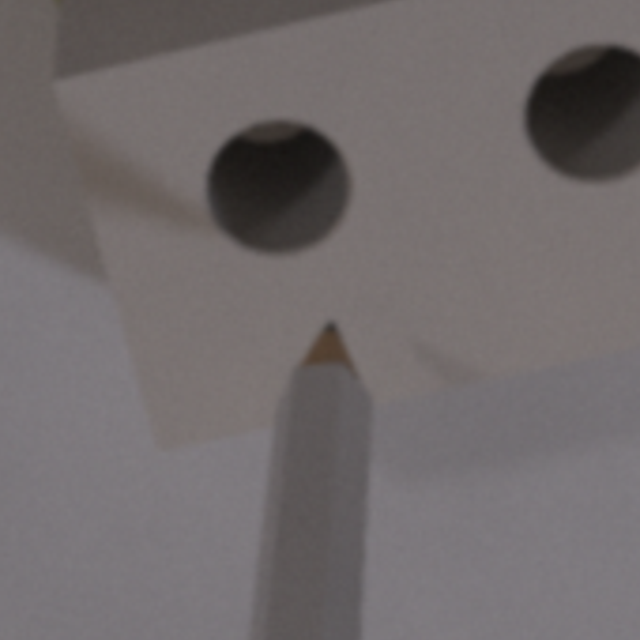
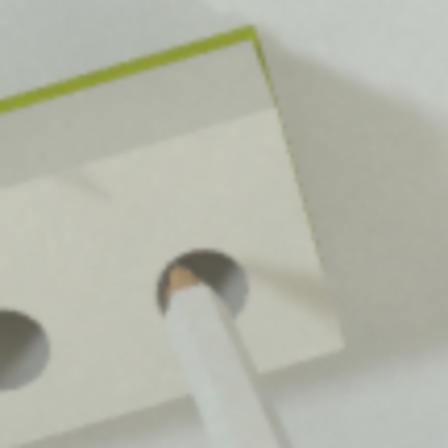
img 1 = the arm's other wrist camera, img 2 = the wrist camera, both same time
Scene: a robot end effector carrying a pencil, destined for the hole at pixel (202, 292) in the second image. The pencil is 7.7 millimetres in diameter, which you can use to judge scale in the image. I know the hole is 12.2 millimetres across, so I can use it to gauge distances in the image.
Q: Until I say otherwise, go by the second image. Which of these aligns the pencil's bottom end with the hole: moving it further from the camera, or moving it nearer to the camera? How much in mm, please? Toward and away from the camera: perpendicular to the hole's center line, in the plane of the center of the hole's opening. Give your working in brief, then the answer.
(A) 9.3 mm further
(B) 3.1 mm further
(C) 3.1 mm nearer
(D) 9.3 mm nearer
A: The second image: leading end at (173, 263), hole at (202, 292)
The first image: leading end at (331, 325), hole at (277, 188)
Let g be the gap along the axis, d the offset away from the second image's camera, and s the offset to the right in the second image
s ≈ -2.9 mm
In the second image it looks -4.4 mm out along the axis: 0.45 g + 0.89 d + 0.01 s = -4.4
In the first image it looks 11.9 mm out along the axis: 0.39 g - 0.92 d + 0.02 s = 11.9
Solving: g = 8.7 mm, d = -9.3 mm
Answer: A

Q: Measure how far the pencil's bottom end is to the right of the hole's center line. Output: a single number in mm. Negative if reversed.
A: -2.9

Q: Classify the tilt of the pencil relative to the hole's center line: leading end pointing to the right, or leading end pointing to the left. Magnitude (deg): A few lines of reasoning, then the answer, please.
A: Leading end at (173, 263)
30 mm back along its center line: (221, 373)
If it were straight, that would be at (195, 377)
The difference has a component of 25.8 px to the right
At about 8.94 px/mm, that's 25.8 / 8.94 = 2.9 mm
Its back end leans asin(2.9 / 30) = 6° that way, so its leading end points to the left
Answer: 6 deg left
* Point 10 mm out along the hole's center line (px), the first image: (282, 235)
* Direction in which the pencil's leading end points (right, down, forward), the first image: [0.14, -0.42, 0.90]
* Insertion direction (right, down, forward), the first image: [0.05, -0.42, 0.91]
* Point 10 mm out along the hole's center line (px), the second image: (210, 327)
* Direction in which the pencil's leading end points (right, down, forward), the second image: [-0.20, -0.40, 0.90]
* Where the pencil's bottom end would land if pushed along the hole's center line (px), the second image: (168, 234)
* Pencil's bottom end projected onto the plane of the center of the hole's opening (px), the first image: (324, 281)

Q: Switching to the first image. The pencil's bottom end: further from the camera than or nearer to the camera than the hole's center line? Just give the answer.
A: Further

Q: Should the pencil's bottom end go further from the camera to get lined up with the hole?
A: No

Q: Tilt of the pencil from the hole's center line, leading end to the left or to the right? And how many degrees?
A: 6 deg right
